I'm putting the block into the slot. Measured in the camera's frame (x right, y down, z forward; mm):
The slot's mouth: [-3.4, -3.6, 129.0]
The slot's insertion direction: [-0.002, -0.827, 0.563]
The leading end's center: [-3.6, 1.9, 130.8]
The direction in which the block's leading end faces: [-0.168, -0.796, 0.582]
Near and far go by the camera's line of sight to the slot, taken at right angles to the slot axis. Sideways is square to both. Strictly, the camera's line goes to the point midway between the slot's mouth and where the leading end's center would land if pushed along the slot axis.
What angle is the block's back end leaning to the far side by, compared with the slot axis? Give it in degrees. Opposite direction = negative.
-2
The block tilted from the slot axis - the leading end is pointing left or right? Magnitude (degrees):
10 degrees left
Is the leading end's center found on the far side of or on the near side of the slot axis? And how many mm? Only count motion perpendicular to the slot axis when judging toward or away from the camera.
4.6 mm to the far side
